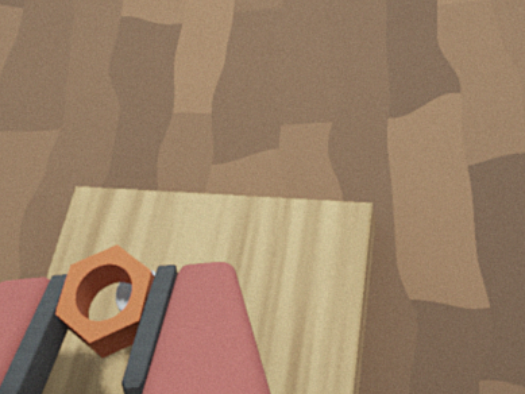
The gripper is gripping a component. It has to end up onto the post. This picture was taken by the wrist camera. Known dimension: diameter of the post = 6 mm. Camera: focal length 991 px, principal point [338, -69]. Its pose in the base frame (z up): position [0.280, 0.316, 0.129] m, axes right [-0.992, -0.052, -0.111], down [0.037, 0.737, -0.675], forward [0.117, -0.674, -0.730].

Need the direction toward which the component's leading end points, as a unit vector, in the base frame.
[0.00, 0.00, -1.00]
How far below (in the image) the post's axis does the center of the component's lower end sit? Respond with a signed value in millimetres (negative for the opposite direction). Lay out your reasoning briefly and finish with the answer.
Leading end at [116, 310], post at [138, 291]
Gap along the axis ≈ 2.1 mm
Pushed straight on, it lands at [121, 317]
Its miss has a component of 25.2 px toward the bottom of the picture
Scale that way ≈ 8.53 px/mm
Offset = 25.2 / 8.53 = 3.0 mm
So: +3.0
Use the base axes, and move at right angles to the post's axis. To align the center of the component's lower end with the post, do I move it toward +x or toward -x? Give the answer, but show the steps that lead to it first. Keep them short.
Move to the right ≈ 1.7 mm, along [-1.00, -0.05, 0.00]
Move toward the bottom of the picture ≈ -3.0 mm, along [-0.05, 1.00, 0.00]
x: 1.7 × -1.0 + -3.0 × -0.05 = -1.5 mm
So: -x
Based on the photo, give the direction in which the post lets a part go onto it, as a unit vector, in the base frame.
[0.00, 0.00, -1.00]
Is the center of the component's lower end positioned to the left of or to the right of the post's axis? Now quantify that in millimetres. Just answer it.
Left, 1.7 mm
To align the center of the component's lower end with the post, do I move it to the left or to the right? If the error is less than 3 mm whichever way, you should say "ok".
ok
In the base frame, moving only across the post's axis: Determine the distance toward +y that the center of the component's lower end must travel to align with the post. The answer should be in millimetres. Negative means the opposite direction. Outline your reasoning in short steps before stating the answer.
Move to the right ≈ 1.7 mm, along [-1.00, -0.05, 0.00]
Move toward the bottom of the picture ≈ -3.0 mm, along [-0.05, 1.00, 0.00]
y: 1.7 × -0.05 + -3.0 × 1.0 = -3.1 mm
So: -3.1
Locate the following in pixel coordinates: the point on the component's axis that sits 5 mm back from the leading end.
[104, 292]
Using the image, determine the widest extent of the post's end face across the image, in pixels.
52 px
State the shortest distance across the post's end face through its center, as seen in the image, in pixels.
43 px
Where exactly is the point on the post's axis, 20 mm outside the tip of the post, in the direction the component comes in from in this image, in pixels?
[89, 212]
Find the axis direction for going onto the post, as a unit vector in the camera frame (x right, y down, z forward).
[0.11, 0.67, 0.73]
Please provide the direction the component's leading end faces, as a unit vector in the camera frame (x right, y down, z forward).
[0.11, 0.67, 0.73]
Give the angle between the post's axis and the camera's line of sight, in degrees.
28 degrees
